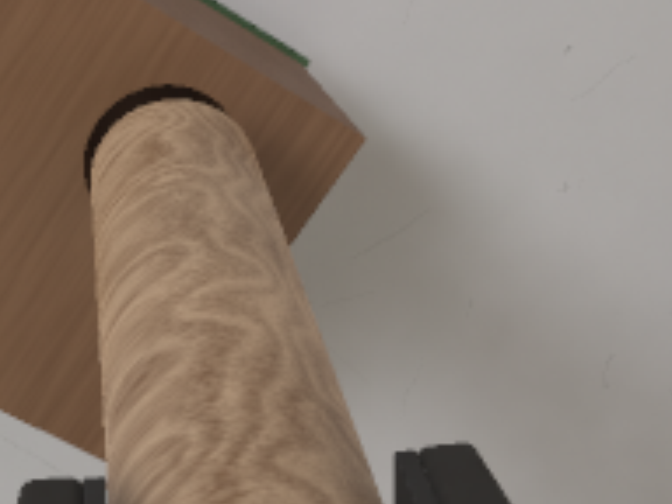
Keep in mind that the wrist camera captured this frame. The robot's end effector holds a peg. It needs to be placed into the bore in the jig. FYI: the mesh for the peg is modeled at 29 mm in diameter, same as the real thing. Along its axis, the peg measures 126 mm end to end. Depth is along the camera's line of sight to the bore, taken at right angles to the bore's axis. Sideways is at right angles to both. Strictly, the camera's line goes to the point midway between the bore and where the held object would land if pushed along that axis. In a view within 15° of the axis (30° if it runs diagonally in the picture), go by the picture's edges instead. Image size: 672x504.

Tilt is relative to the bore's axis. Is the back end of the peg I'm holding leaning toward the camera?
Yes.
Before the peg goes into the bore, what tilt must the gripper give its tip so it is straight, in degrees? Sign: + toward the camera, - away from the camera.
+3°
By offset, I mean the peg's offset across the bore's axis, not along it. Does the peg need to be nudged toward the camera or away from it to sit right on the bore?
Away from it
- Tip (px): (174, 178)
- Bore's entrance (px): (163, 160)
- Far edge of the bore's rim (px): (194, 226)
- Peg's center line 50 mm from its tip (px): (203, 318)
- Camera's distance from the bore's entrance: 25.5 cm
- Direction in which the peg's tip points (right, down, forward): [-0.06, -0.26, 0.96]
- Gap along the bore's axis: 13.8 mm
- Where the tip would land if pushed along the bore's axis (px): (160, 149)
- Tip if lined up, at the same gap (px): (177, 190)
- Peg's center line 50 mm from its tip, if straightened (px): (242, 318)
